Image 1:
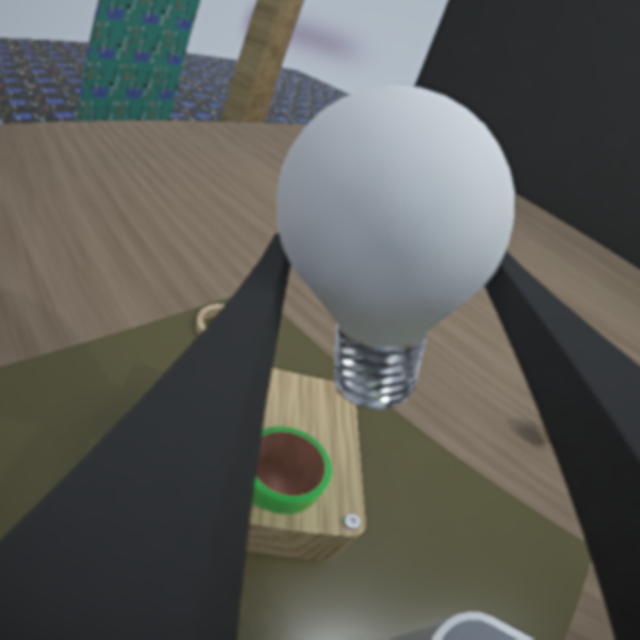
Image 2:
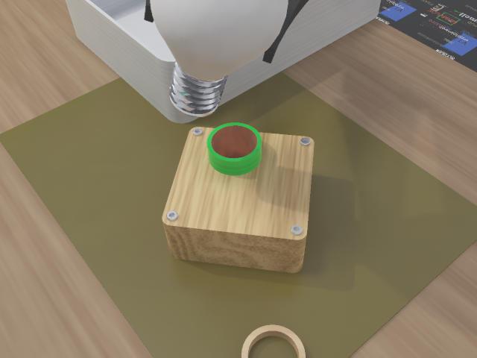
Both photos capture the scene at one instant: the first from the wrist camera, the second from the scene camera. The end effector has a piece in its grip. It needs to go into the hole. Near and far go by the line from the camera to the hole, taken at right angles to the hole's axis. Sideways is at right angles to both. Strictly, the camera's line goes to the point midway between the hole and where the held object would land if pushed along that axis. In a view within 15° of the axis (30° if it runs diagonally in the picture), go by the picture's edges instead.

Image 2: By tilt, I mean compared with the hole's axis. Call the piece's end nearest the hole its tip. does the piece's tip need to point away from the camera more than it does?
no
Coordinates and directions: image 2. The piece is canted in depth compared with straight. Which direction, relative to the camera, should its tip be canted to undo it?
Toward the camera
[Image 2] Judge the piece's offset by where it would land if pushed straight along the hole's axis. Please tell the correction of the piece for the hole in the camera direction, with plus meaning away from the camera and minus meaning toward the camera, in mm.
+7 mm
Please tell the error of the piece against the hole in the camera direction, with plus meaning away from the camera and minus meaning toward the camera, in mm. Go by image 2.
-7 mm
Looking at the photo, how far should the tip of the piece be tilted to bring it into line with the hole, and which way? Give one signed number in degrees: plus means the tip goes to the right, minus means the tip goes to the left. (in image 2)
15.4°
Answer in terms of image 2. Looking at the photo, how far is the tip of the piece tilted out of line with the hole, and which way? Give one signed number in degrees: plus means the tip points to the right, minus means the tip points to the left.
-15.4°
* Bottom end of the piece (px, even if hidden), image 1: (375, 381)
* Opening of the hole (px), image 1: (288, 462)
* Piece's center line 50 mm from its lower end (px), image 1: (391, 238)
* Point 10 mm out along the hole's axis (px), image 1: (295, 448)
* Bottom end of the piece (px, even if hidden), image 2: (193, 99)
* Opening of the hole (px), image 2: (234, 141)
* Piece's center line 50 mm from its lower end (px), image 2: (214, 17)
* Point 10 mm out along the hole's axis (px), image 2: (233, 128)
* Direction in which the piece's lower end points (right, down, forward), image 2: [-0.25, 0.57, 0.78]
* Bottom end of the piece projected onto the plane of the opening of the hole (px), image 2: (200, 152)
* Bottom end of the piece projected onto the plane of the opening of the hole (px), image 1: (336, 444)
